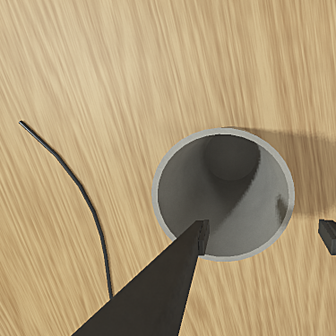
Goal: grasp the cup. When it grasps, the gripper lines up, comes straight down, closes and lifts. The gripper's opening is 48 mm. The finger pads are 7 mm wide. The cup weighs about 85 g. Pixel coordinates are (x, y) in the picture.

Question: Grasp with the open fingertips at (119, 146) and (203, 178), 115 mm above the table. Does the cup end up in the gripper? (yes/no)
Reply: no
